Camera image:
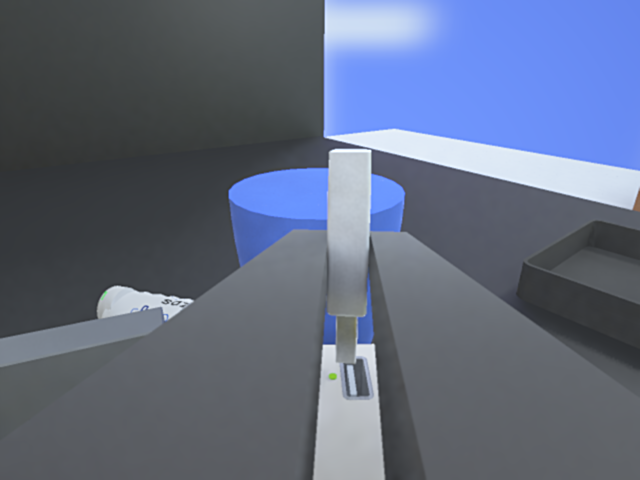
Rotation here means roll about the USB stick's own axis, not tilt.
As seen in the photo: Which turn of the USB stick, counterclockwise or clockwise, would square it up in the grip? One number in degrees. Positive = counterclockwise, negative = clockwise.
+4

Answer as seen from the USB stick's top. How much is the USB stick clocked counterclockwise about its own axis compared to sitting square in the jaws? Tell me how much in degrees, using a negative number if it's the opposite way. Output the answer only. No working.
-4
